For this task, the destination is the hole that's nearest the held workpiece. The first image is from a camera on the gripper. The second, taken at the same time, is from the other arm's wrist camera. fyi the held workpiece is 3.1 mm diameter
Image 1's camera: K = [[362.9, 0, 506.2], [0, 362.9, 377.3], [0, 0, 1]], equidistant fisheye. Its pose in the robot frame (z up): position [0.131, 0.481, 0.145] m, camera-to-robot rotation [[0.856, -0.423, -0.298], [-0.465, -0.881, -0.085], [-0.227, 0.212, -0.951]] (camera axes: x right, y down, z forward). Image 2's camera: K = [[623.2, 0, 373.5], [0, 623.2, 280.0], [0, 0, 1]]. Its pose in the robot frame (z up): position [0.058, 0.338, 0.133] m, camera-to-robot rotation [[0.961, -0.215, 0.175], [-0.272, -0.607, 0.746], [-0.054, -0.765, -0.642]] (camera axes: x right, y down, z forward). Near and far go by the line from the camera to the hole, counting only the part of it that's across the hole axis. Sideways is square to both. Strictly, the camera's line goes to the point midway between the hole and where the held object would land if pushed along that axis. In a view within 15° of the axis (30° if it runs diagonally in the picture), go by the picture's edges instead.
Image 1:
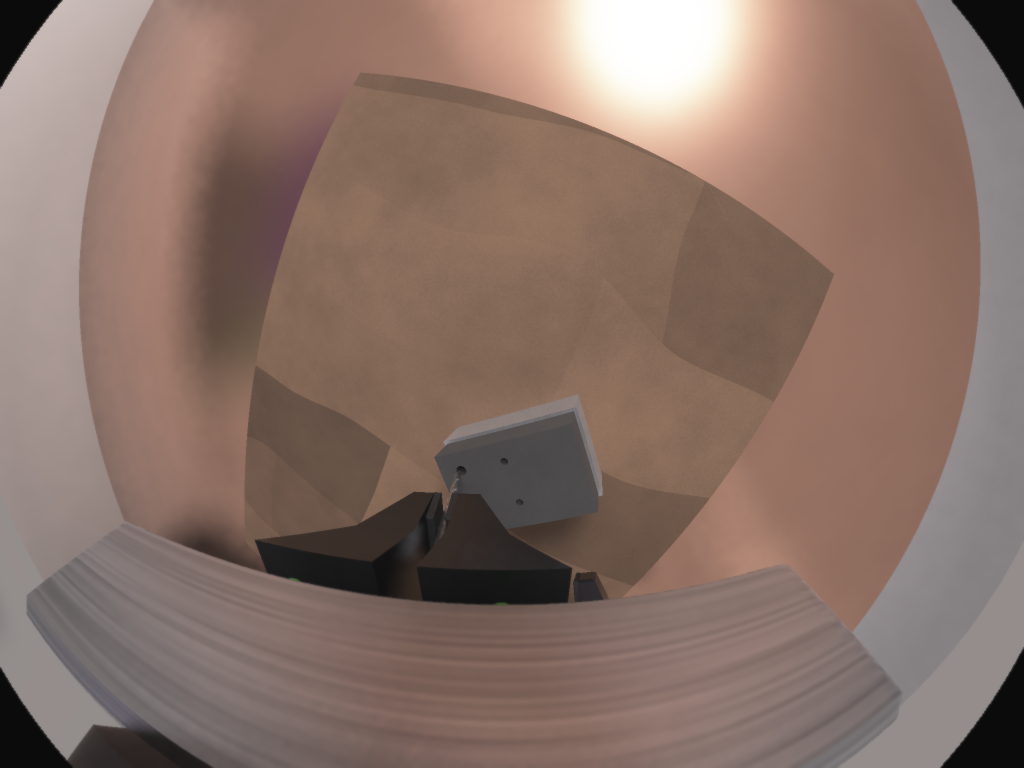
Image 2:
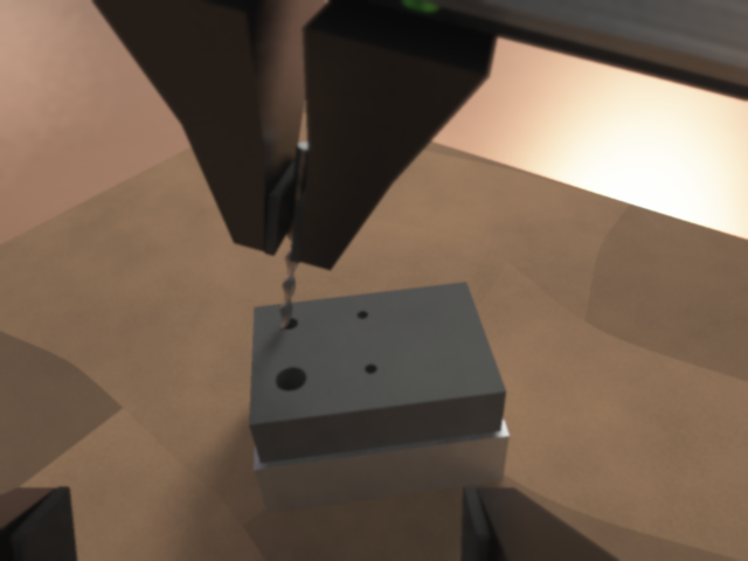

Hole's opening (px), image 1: [461, 470]
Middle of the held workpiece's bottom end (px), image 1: [458, 474]
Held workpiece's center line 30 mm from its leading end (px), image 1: [447, 517]
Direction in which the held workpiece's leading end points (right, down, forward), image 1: [0.00, -0.19, 0.98]
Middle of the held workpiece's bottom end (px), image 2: [284, 326]
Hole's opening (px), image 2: [289, 323]
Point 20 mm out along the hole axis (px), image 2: [276, 257]
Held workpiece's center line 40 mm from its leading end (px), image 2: [300, 183]
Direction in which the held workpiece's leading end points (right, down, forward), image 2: [-0.17, 0.74, 0.65]
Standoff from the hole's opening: 0.3 mm
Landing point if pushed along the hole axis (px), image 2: [284, 327]
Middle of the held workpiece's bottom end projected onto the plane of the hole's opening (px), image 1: [459, 473]

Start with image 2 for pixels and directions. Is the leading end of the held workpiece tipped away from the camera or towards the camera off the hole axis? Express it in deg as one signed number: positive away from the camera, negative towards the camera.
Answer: 5

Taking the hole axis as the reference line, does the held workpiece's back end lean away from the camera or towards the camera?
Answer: Towards

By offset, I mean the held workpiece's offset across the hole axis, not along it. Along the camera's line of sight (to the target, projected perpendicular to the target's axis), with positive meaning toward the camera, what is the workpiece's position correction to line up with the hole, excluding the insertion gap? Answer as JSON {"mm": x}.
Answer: {"mm": -0.9}

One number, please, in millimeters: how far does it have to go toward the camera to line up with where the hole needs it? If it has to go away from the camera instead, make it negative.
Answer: -0.9 mm

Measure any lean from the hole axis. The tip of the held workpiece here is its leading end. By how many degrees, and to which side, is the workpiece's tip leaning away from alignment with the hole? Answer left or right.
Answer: 12 degrees, left

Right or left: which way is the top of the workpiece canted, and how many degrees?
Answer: Right, 12 degrees
